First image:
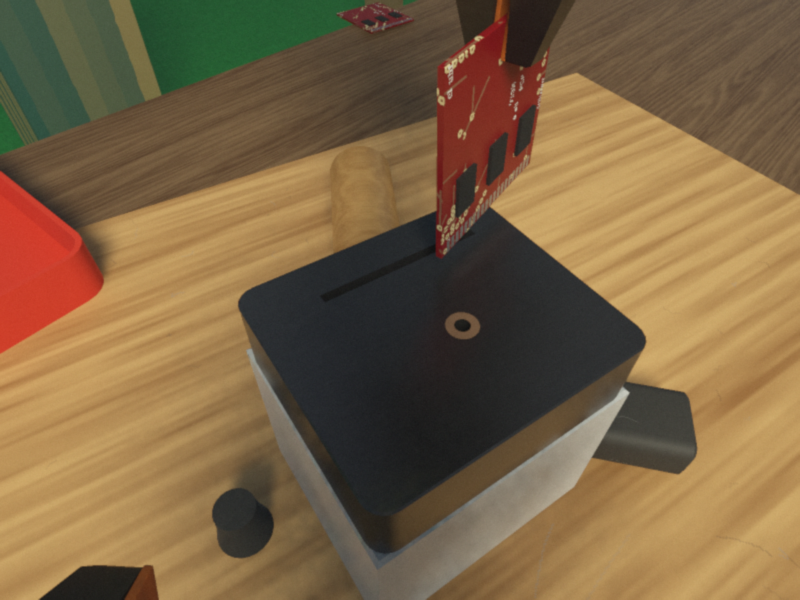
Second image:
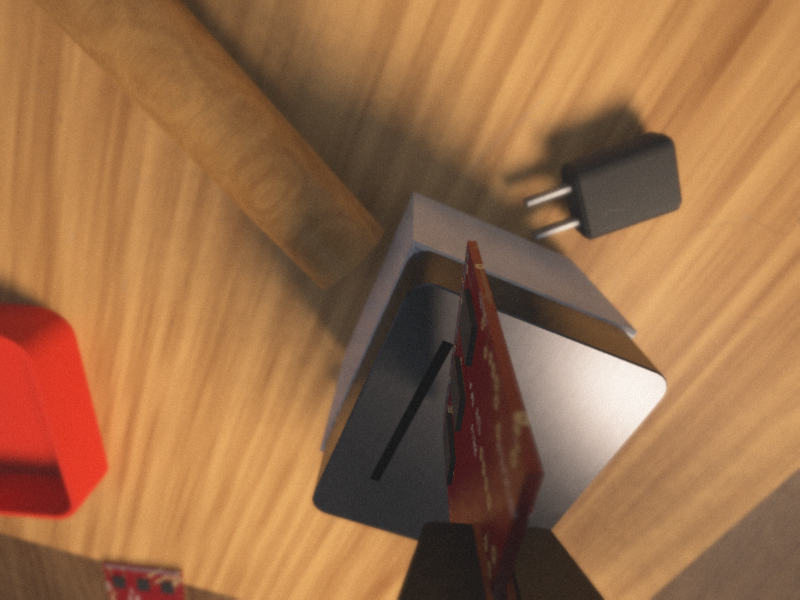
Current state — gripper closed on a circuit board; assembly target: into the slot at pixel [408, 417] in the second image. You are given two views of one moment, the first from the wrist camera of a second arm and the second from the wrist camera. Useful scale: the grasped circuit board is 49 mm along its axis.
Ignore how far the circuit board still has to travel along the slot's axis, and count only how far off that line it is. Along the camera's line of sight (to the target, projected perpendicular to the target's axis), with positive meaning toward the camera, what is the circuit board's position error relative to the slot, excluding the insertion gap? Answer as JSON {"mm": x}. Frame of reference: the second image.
{"mm": 24.4}

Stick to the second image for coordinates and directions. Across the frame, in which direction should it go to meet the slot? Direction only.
left

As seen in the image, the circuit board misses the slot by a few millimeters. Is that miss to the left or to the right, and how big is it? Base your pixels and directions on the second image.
To the right, 11.9 mm

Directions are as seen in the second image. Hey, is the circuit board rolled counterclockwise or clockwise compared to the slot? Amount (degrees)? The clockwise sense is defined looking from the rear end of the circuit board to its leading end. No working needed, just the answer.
counterclockwise, 19°

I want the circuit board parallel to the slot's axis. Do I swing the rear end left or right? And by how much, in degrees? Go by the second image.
right, 1°

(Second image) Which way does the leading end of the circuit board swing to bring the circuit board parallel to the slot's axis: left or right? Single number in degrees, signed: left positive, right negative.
1

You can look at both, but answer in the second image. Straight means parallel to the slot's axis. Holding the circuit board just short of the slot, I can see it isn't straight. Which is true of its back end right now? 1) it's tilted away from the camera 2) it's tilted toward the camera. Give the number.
1
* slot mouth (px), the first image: (402, 262)
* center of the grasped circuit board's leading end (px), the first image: (486, 206)
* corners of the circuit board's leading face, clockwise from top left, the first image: (524, 162), (529, 164), (442, 258), (436, 255)
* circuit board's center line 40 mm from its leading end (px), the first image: (501, 61)
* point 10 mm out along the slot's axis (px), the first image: (402, 232)
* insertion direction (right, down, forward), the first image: [-0.02, 0.67, 0.74]
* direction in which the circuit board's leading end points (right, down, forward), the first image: [0.03, 0.61, 0.79]
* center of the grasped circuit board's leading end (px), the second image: (457, 341)
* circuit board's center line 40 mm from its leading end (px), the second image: (482, 530)
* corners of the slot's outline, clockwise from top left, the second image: (442, 340), (453, 344), (378, 481), (369, 478)
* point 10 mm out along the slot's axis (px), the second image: (407, 447)
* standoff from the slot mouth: 6.3 mm
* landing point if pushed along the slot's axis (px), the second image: (454, 326)
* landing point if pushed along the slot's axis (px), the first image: (483, 225)

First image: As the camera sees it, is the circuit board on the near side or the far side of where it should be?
the far side

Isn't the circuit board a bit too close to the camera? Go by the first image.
No
